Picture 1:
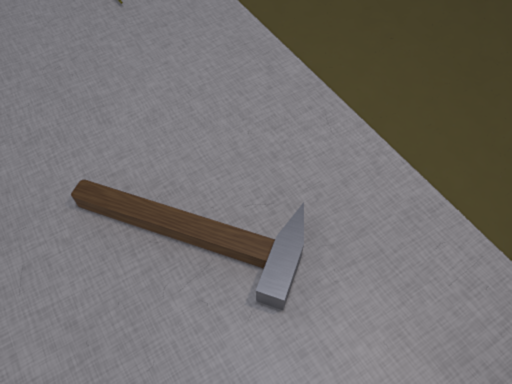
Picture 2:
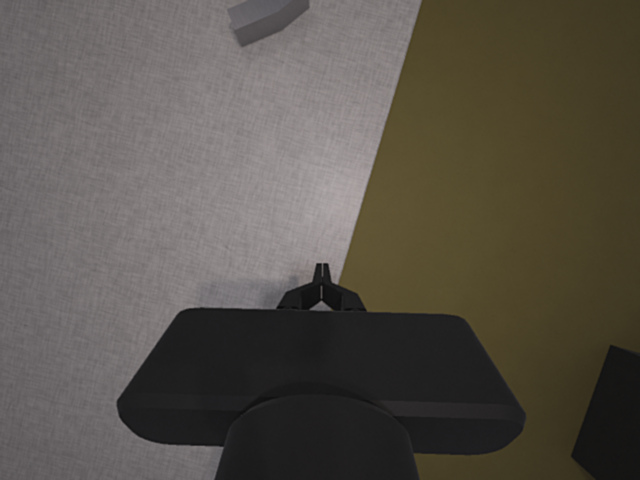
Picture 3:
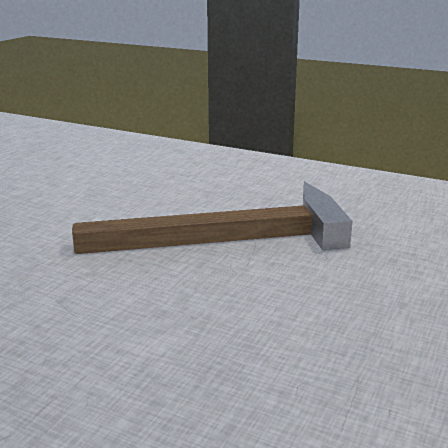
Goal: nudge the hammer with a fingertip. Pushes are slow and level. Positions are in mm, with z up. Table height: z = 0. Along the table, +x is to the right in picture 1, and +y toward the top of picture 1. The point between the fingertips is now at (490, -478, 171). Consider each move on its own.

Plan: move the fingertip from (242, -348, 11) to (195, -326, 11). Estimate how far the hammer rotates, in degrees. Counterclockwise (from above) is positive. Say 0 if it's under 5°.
0

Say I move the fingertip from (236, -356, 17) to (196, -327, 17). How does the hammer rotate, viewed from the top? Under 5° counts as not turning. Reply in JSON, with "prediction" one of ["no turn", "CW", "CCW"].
{"prediction": "no turn"}

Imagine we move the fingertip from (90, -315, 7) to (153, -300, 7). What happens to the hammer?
It slides, and turns clockwise by about 20° (seen from above).

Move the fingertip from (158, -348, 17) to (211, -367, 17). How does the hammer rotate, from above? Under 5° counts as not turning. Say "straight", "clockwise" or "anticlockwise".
anticlockwise

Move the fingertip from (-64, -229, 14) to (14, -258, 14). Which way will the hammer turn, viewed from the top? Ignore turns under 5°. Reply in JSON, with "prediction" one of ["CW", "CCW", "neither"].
{"prediction": "neither"}

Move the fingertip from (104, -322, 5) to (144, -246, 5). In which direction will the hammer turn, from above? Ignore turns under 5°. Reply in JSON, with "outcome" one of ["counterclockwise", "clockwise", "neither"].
{"outcome": "clockwise"}

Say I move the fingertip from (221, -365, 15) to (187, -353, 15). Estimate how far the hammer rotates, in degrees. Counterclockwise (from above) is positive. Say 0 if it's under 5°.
-21

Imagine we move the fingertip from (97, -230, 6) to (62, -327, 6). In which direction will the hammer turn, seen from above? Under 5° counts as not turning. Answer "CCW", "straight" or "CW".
CCW

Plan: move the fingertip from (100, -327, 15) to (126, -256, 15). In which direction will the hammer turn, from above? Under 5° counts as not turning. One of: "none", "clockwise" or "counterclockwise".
clockwise
